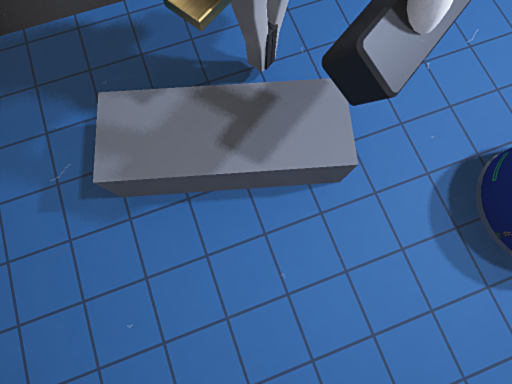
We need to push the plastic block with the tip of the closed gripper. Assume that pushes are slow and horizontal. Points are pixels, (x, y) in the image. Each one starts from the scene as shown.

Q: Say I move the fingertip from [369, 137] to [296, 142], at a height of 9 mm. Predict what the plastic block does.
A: It slides along with almost no turn.

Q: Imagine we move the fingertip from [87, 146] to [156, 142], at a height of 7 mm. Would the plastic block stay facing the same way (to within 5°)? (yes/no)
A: yes

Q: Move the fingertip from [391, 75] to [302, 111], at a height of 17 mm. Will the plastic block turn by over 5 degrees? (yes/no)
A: no

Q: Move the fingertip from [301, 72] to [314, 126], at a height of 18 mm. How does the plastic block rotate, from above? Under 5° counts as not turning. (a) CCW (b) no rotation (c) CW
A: c

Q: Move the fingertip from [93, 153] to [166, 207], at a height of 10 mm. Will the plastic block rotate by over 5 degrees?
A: Yes

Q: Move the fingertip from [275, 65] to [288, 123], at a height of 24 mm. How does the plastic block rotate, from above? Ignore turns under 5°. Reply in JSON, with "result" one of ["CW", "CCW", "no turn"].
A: {"result": "CW"}

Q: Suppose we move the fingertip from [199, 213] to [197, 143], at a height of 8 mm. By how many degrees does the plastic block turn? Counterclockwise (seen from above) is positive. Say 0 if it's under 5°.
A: -28

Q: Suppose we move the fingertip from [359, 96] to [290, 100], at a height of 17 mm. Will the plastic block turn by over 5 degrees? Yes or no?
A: Yes

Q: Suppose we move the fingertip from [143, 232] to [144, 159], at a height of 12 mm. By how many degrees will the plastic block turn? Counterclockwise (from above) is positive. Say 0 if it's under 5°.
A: -19

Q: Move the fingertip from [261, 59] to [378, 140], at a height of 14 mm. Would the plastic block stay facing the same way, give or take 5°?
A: No.

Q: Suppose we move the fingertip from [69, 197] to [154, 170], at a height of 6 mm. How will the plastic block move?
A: It slides along with almost no turn.

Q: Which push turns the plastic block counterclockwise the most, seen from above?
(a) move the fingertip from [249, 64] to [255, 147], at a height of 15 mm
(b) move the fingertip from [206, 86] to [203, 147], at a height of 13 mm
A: (b)
